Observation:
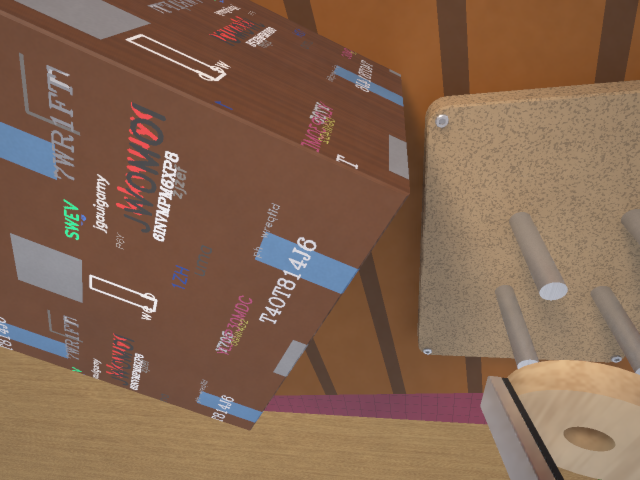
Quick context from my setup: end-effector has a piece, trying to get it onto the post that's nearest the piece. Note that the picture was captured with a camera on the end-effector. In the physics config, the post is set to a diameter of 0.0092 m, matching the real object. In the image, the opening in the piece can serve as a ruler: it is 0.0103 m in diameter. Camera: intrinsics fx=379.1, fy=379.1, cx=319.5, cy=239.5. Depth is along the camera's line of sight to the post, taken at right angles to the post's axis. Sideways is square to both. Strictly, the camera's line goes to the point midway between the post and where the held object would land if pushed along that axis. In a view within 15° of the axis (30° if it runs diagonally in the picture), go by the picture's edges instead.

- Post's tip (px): (553, 291)
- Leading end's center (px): (586, 407)
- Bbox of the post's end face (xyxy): [539, 282, 567, 300]
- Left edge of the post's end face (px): (540, 295)
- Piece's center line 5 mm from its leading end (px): (587, 426)
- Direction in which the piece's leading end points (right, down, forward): [0.42, -0.62, 0.66]
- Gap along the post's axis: 48.9 mm
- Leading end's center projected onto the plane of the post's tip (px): (531, 277)
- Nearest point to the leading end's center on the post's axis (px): (615, 424)
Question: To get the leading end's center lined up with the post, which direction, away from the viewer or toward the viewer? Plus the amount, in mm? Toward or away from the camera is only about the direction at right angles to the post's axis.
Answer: Away, 10.0 mm
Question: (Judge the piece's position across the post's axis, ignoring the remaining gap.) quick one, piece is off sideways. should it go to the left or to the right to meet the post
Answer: to the right
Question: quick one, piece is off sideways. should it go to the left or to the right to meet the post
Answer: to the right
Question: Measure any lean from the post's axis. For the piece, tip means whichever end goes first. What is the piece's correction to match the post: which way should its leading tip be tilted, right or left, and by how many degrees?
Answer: Left, 16 degrees
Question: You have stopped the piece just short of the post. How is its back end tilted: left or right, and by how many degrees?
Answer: Left, 16°
